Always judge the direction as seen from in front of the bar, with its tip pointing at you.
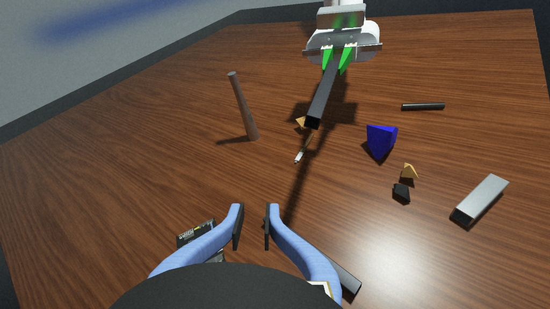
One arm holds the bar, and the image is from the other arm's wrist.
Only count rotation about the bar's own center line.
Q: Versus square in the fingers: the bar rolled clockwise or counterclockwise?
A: Clockwise
